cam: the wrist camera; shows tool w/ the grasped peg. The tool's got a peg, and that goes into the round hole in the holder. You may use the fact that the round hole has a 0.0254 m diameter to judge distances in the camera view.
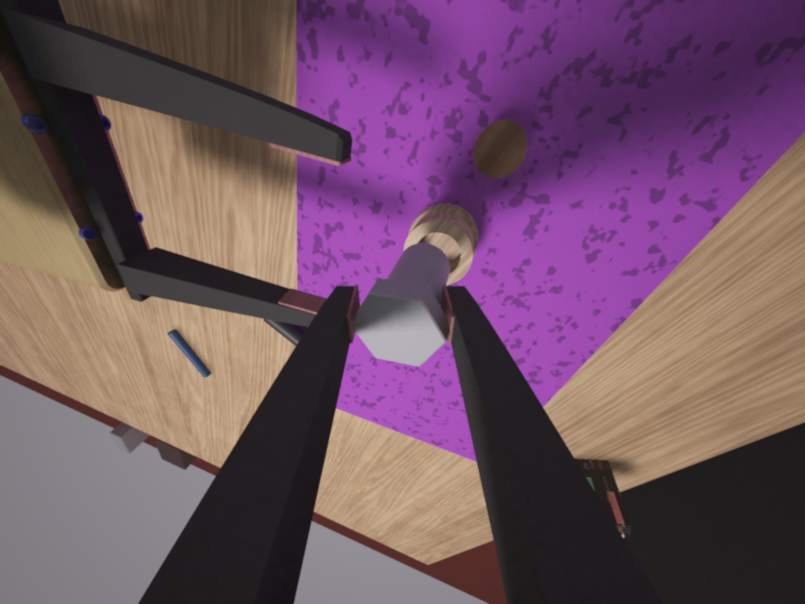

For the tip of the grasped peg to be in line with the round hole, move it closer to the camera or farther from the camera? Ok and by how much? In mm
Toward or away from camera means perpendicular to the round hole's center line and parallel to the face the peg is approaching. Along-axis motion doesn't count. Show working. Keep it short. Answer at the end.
Tip at [424, 265], round hole at [437, 255]
Gap along the axis ≈ 26.4 mm
Pushed straight in, it lands at [433, 244]
Its miss has a component of 9.1 px closer to the camera
Scale that way ≈ 1.77 px/mm
Offset = 9.1 / 1.77 = 5.1 mm
Answer: farther, 5.1 mm

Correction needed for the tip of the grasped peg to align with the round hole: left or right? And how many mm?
right, 3.8 mm

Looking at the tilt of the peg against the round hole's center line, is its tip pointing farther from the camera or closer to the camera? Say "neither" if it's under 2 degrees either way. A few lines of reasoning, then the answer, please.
If it were straight, the peg would be seen about 27° from end-on
It's seen about 30° from end-on
Its back end leans 30 - 27 = 3° farther from the camera, so its tip points closer to the camera
Answer: closer
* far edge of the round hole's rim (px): [429, 274]
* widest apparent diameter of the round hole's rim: 47 px
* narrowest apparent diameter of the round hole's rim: 44 px
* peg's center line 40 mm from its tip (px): [401, 319]
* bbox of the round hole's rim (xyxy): [414, 232, 460, 276]
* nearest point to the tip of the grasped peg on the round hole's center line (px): [429, 277]
